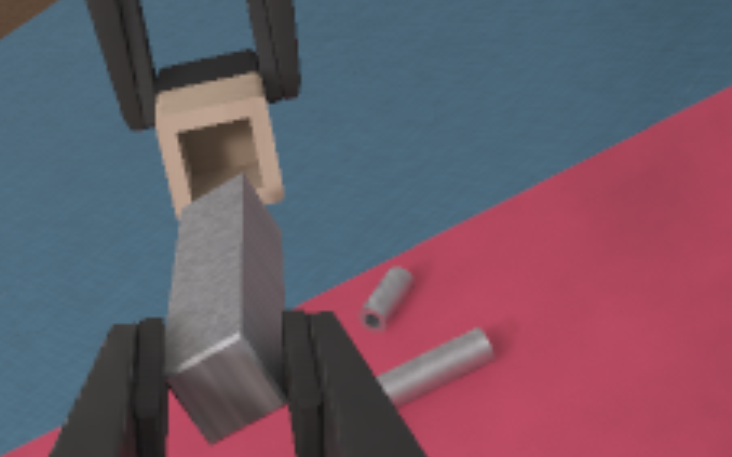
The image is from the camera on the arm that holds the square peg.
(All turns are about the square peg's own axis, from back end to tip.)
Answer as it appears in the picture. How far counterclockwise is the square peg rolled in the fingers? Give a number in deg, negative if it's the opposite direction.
29

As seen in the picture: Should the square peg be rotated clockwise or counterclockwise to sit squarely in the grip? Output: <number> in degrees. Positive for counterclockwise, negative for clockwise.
-29

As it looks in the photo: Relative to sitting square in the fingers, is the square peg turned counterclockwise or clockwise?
counterclockwise
